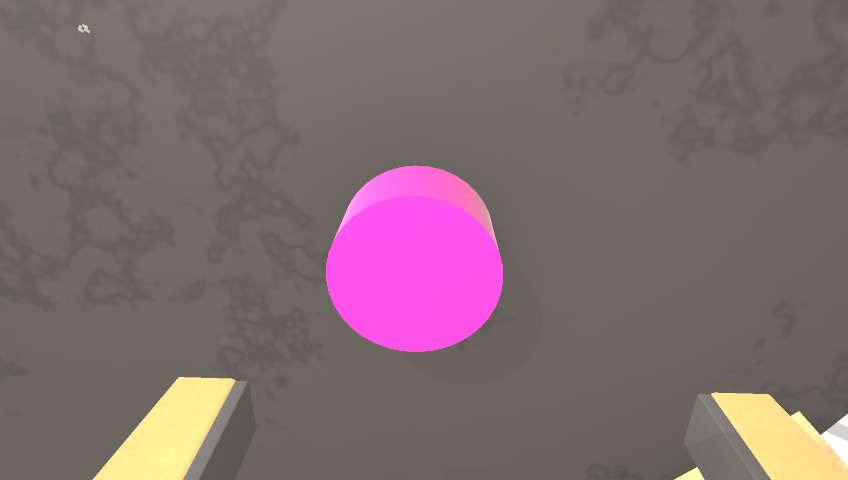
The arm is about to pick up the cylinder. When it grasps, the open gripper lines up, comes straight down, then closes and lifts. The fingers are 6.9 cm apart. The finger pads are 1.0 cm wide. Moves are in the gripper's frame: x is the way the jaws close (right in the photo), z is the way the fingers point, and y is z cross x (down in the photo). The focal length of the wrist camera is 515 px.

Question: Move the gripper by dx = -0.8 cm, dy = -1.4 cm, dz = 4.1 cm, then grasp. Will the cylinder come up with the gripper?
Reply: No
